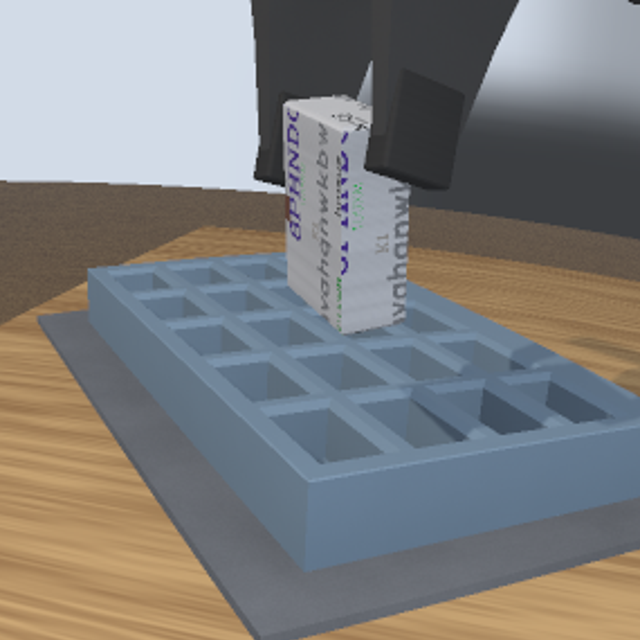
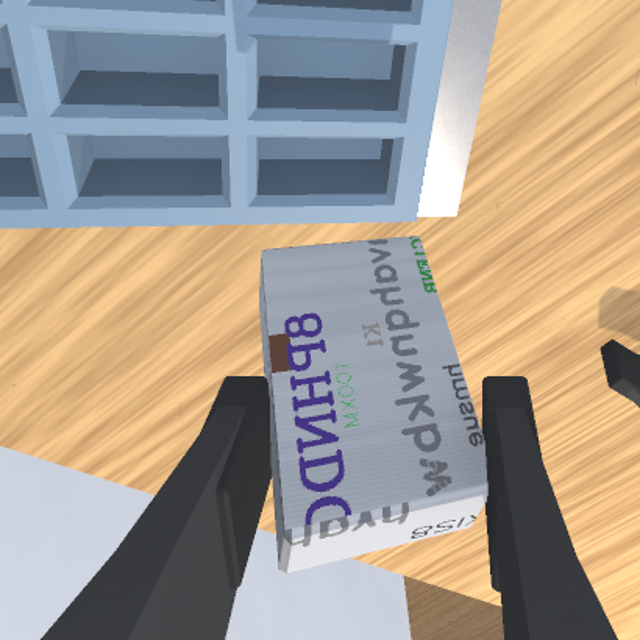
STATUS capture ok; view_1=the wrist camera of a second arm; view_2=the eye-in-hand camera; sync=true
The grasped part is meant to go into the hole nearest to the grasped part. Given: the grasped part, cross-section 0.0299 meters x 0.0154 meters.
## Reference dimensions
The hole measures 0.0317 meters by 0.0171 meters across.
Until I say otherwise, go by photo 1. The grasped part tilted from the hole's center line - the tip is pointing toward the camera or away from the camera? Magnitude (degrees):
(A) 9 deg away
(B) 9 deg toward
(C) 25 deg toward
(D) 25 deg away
A
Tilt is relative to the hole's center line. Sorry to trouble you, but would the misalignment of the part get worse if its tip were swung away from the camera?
Yes
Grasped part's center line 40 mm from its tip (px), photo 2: (380,485)
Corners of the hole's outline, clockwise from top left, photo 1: (268,409), (328,401), (389,448), (324,459)
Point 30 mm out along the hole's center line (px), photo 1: (333,308)
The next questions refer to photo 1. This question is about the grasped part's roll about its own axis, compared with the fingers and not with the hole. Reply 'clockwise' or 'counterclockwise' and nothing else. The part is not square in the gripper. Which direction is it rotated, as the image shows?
clockwise
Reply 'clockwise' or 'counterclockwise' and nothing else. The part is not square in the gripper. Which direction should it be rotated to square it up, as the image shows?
counterclockwise
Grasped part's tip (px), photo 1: (343,306)
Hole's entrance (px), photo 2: (325,172)
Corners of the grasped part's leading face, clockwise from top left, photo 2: (266,249), (412,235), (401,277), (263,292)
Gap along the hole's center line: 30.9 mm
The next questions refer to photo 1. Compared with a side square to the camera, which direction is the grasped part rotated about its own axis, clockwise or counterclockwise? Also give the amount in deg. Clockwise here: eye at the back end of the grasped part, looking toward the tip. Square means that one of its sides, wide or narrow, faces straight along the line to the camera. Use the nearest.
Counterclockwise, 26 deg
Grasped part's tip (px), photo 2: (338,264)
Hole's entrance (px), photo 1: (326,428)
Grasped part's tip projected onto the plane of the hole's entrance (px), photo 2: (331,166)
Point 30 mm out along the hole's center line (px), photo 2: (330,267)
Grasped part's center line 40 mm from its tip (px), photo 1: (343,137)
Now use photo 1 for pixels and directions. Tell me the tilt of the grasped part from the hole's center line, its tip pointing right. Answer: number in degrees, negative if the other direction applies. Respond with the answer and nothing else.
+3
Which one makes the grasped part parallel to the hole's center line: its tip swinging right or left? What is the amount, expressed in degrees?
Left, 3 deg
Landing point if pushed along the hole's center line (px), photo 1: (335,429)
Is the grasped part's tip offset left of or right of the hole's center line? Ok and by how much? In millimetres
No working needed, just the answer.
Right, 2.3 mm
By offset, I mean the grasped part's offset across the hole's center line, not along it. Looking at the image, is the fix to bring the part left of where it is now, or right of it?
The fix is to bring it left.
